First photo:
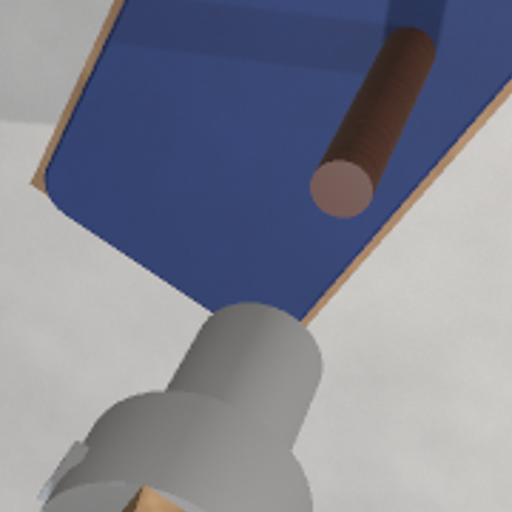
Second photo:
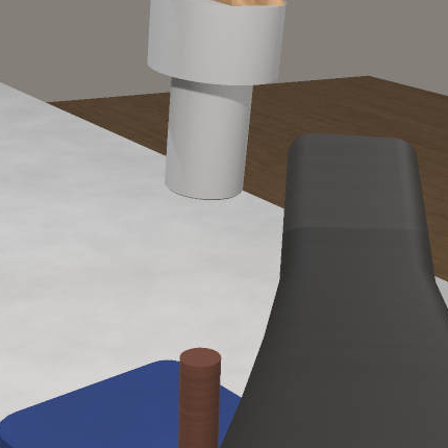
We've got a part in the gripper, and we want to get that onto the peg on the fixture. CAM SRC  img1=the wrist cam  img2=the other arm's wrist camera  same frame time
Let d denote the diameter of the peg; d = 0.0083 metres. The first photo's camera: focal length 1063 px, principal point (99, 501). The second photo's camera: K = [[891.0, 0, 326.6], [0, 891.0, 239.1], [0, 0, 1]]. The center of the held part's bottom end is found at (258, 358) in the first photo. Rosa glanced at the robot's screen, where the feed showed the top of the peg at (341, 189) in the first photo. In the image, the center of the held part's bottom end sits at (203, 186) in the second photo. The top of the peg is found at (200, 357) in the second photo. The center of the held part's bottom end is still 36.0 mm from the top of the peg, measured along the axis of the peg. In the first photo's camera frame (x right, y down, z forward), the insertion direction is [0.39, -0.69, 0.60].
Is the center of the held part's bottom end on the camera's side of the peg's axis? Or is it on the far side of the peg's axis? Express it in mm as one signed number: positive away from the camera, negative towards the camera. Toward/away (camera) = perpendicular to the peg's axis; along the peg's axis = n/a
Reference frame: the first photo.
0.2
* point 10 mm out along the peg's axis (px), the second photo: (201, 312)
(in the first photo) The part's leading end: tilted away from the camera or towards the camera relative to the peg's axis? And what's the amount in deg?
away, 4.0°
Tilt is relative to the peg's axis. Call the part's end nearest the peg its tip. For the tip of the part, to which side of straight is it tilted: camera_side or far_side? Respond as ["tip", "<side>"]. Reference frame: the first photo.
["tip", "far_side"]
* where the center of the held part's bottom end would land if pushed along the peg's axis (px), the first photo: (340, 191)
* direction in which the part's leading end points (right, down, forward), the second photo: [-0.13, 0.92, 0.38]
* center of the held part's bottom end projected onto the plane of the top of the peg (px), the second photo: (199, 356)
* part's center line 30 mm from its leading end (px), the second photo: (216, 26)
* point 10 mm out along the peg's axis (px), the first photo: (320, 230)
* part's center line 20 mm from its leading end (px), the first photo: (202, 471)
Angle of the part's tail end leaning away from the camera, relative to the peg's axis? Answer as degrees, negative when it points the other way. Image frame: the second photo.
-2.6
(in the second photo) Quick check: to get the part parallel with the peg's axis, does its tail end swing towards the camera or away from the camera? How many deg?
away, 2.6°
